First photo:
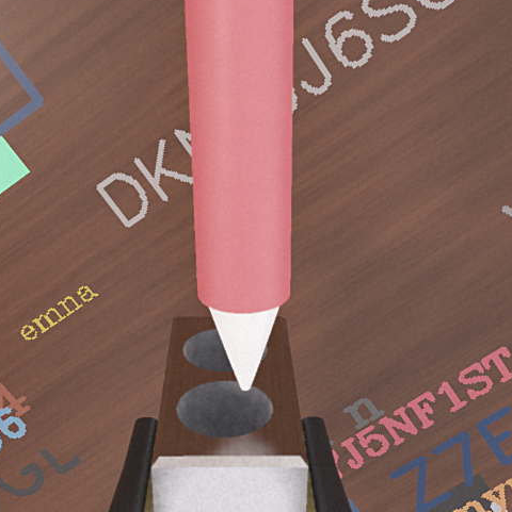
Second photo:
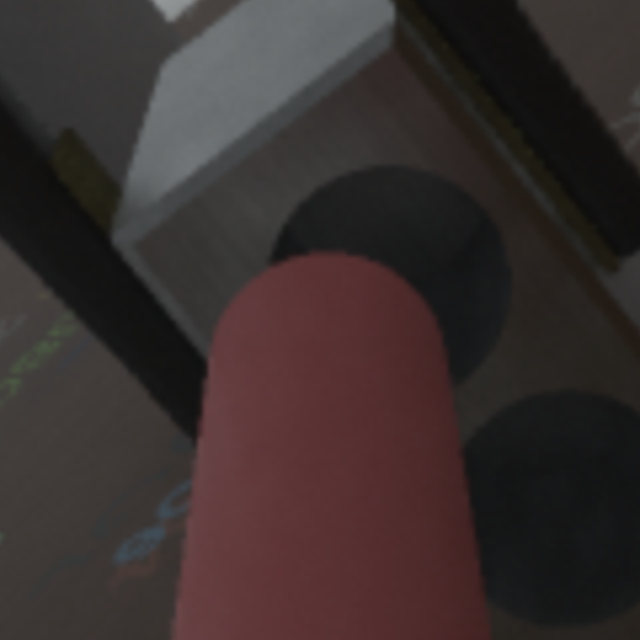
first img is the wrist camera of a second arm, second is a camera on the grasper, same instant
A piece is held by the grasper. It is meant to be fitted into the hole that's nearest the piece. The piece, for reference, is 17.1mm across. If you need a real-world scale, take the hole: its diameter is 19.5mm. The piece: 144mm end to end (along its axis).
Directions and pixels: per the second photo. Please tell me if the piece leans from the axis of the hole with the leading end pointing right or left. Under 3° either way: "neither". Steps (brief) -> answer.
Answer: Leading end at [326, 310]
50 mm back along its center line: [329, 469]
If it were straight, that would be at [322, 486]
The difference has a component of 6.6 px right
At about 15.61 px/mm, that's 6.6 / 15.61 = 0.4 mm
Its tail end leans asin(0.4 / 50) = 0° that way
=> neither
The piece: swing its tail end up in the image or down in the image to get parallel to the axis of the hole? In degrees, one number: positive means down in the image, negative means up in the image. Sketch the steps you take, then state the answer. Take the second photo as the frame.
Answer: Leading end at [326, 310]
50 mm back along its center line: [329, 469]
If it were straight, that would be at [322, 486]
The difference has a component of 16.4 px up in the image
At about 15.24 px/mm, that's 16.4 / 15.24 = 1.1 mm
Its tail end leans asin(1.1 / 50) = 1° that way, so its leading end points down in the image
=> +1
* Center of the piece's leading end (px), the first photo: [245, 387]
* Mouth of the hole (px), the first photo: [224, 407]
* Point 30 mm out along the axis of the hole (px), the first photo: [223, 274]
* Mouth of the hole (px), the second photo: [389, 286]
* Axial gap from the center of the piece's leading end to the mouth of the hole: 6.5 mm
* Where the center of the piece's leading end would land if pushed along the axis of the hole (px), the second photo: [327, 291]
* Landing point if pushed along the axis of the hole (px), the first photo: [245, 415]
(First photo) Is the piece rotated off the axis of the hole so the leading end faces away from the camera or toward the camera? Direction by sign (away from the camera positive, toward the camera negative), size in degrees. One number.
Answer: +1
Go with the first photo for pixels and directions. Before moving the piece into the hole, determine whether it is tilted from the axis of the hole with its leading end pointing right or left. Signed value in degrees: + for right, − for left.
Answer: +1
